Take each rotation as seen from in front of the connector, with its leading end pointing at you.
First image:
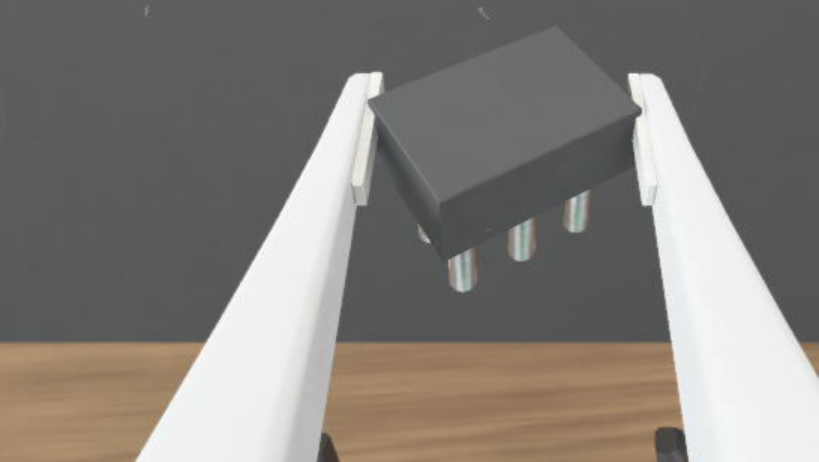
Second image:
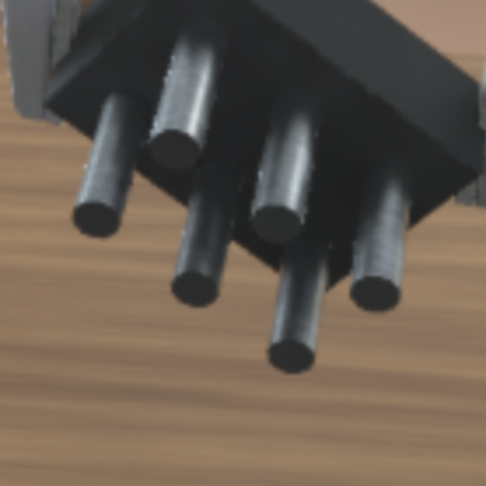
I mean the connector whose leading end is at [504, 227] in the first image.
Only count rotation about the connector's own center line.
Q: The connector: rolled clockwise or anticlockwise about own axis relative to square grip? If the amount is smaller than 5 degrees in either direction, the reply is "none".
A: Clockwise
